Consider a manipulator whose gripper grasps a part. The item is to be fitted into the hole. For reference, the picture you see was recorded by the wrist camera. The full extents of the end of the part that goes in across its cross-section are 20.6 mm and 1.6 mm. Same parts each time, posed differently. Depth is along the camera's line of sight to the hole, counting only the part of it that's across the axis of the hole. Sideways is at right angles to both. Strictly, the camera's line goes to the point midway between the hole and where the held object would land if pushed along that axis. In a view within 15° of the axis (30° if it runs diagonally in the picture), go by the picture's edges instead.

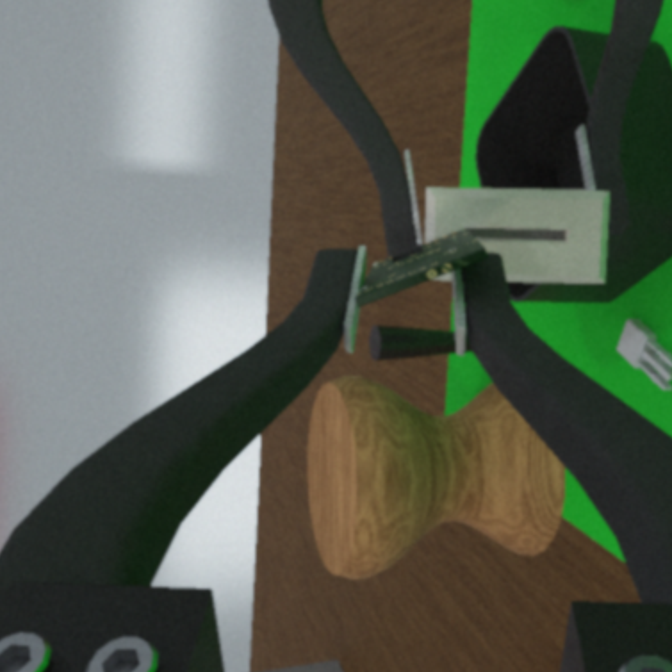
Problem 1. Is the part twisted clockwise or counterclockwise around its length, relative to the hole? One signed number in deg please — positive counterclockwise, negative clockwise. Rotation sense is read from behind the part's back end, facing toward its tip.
22

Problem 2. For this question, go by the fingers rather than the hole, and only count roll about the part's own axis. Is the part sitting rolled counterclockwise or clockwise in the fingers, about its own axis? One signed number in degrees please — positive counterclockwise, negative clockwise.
22

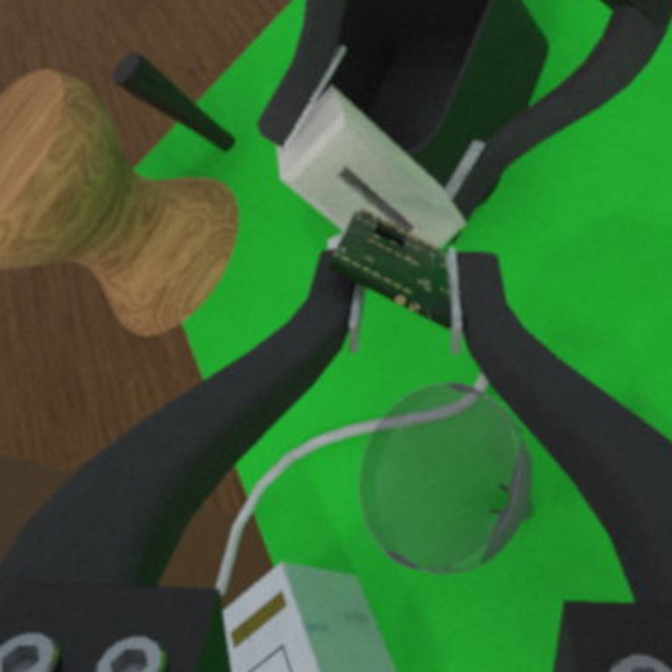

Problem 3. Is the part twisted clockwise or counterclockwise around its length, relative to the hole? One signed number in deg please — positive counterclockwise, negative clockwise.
16

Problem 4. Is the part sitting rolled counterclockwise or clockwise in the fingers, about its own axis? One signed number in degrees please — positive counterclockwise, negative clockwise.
-27

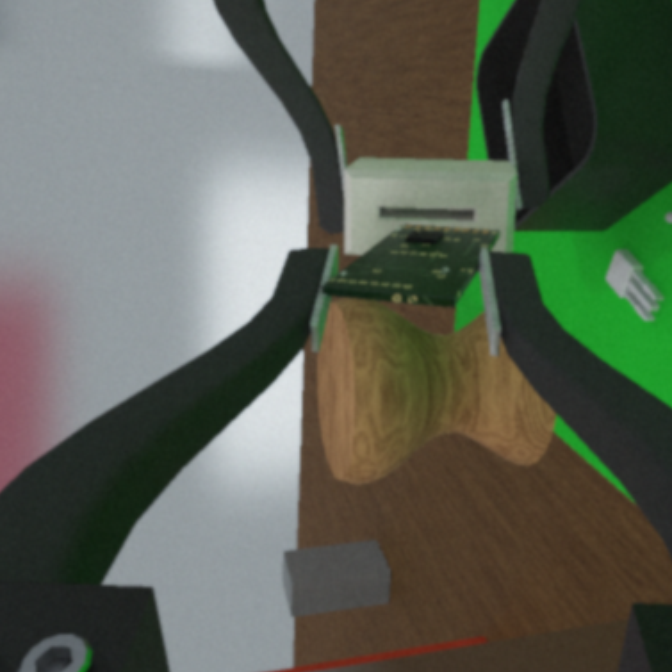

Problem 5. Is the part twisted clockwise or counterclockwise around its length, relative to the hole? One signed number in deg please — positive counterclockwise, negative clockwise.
0

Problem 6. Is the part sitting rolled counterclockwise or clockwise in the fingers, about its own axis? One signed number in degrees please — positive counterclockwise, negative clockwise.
0
